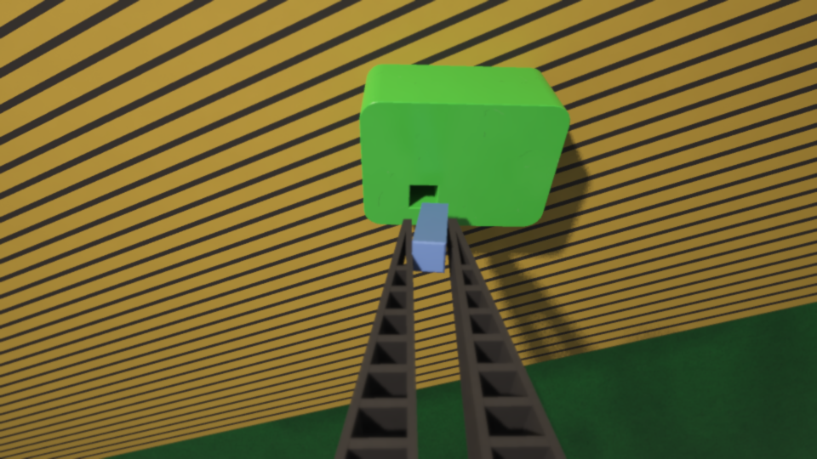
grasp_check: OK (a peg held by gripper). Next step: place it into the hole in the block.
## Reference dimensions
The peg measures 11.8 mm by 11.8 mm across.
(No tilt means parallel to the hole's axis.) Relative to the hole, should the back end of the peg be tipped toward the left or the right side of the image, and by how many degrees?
Toward the right side, 5 degrees
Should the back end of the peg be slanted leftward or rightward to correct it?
It should be slanted rightward.
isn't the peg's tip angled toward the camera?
no
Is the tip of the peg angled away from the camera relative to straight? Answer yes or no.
yes
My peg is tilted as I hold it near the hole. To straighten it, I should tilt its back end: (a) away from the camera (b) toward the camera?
a
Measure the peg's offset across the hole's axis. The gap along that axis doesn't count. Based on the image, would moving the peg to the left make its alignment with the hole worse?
No
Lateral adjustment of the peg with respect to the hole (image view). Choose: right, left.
Left
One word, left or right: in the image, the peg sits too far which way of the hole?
right
